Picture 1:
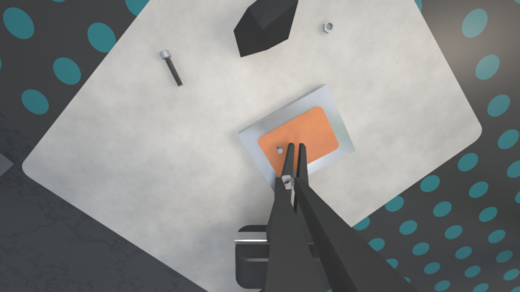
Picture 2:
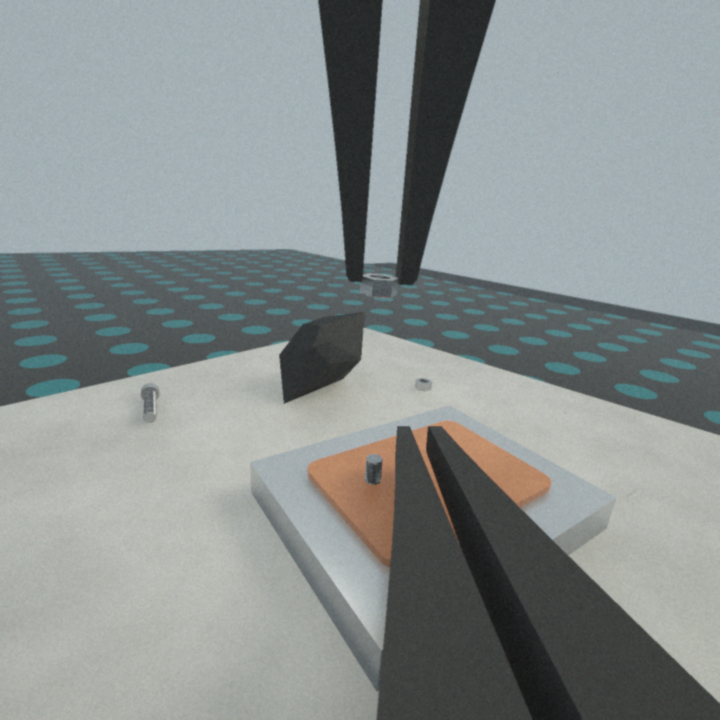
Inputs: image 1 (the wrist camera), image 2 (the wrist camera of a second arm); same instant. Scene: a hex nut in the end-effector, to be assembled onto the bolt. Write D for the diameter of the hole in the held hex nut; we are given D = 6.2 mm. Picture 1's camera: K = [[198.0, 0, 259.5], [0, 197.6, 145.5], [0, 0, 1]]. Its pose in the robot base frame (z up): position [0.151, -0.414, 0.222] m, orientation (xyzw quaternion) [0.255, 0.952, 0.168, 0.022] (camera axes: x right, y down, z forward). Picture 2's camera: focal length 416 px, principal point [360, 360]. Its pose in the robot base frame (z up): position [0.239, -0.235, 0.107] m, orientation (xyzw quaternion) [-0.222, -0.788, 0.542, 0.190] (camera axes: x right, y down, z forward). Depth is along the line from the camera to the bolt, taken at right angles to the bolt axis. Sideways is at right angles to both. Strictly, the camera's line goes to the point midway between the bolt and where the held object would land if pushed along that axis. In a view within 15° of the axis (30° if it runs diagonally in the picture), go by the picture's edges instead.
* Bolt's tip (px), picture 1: [280, 151]
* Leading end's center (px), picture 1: [286, 180]
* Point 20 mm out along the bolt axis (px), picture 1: [283, 158]
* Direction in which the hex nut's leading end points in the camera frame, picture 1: [-0.08, -0.34, 0.94]
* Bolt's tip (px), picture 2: [374, 458]
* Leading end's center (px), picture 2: [378, 294]
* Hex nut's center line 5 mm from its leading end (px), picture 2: [380, 277]
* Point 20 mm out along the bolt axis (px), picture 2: [378, 406]
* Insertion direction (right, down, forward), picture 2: [-0.06, 0.94, 0.34]
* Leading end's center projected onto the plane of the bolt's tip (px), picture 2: [365, 463]
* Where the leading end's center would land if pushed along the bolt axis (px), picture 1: [277, 153]
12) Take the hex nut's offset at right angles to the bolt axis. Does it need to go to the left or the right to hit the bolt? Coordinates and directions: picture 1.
right
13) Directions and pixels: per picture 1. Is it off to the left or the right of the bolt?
left
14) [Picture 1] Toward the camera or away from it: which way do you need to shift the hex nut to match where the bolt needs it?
Toward
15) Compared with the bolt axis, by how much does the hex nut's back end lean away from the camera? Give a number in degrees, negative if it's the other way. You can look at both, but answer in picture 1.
1
